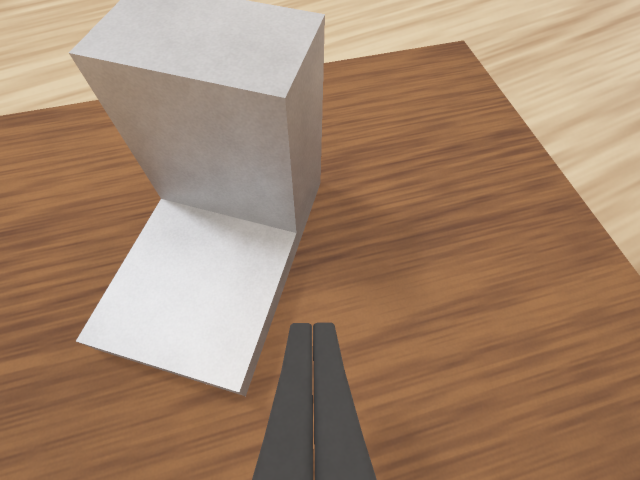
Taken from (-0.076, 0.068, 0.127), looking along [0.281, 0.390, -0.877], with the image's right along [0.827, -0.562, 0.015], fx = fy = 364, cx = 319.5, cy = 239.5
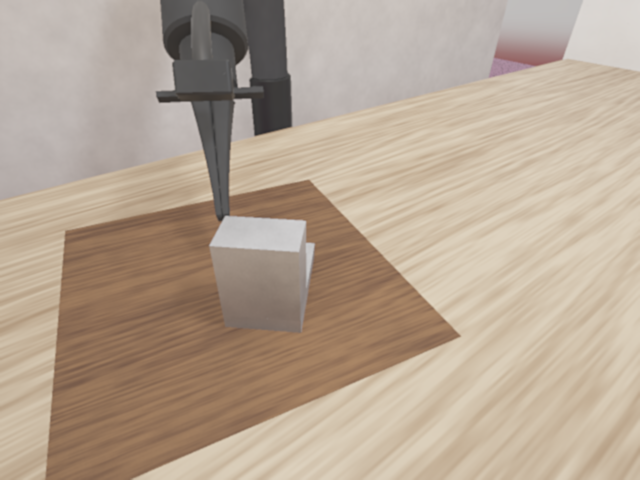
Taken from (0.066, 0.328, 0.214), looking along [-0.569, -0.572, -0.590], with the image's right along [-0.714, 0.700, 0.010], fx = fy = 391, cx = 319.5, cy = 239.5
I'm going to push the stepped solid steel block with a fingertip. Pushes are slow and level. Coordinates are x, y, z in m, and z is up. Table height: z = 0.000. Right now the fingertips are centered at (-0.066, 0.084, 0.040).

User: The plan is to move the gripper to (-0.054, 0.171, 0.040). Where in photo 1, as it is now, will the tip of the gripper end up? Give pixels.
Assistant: (199, 110)

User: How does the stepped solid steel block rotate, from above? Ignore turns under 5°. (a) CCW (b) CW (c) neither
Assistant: a
